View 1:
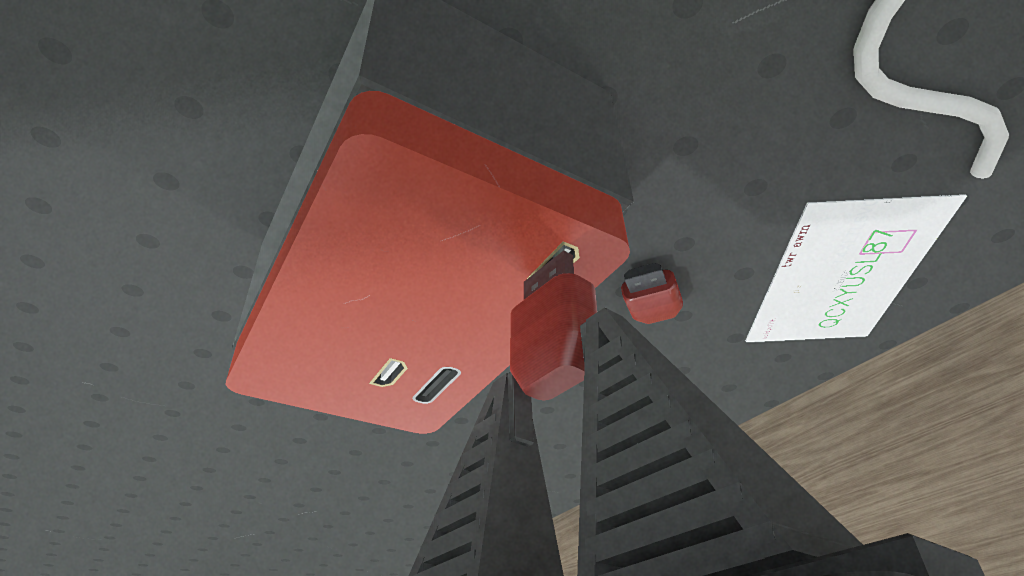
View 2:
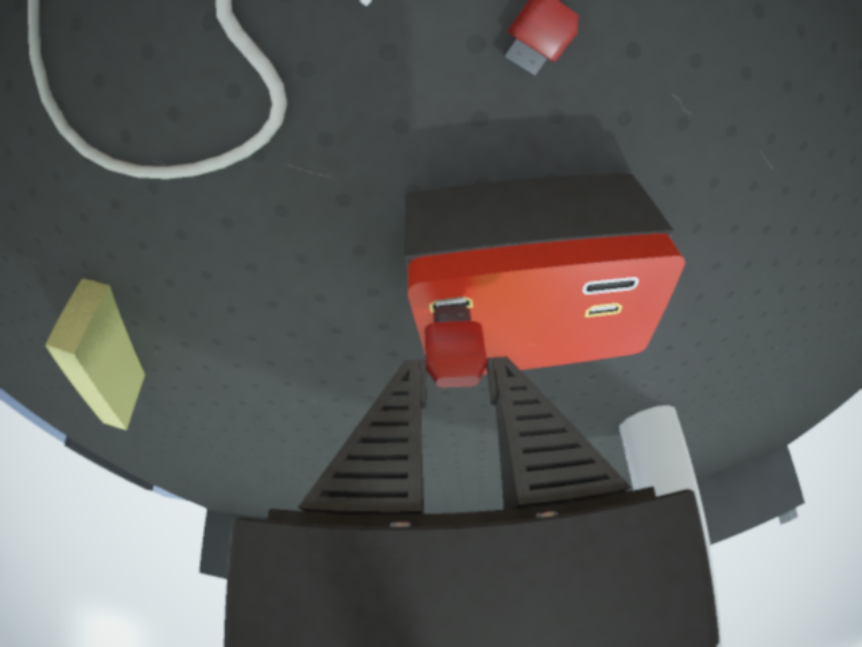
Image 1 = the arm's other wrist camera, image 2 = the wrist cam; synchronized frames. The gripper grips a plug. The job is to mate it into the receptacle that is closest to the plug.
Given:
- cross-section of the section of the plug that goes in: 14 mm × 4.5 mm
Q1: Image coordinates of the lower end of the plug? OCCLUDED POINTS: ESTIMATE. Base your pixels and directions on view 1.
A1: x=550, y=269
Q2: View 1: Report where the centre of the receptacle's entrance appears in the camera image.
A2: x=554, y=266
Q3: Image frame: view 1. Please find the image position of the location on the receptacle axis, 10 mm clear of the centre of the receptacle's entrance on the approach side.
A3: x=558, y=300
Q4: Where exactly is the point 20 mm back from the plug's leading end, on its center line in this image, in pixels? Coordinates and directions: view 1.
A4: x=553, y=341
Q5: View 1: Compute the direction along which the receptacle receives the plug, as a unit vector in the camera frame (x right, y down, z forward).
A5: [-0.03, -0.78, 0.62]
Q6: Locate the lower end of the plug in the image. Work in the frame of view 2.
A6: x=451, y=309
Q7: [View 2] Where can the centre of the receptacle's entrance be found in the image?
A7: x=450, y=303
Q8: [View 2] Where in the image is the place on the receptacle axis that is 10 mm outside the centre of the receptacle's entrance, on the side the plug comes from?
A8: x=452, y=325
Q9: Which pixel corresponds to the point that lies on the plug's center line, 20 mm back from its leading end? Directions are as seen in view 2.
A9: x=455, y=355
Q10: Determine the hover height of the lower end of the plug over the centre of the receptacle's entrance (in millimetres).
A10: 2
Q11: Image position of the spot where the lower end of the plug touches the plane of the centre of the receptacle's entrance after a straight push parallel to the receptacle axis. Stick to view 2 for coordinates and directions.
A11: x=451, y=306
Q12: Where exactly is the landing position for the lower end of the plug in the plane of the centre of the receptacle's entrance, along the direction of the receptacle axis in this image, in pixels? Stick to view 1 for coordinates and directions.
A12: x=550, y=264
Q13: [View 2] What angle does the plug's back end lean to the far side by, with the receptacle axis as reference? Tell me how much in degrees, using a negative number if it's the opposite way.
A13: 3
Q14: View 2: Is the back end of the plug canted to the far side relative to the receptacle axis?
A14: yes
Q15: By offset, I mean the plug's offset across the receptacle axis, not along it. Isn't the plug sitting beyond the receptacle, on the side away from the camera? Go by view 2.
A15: Yes
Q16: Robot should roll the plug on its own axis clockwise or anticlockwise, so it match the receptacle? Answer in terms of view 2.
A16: anticlockwise
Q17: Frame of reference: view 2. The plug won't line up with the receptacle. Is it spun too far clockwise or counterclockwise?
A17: It's spun 8° too far clockwise.
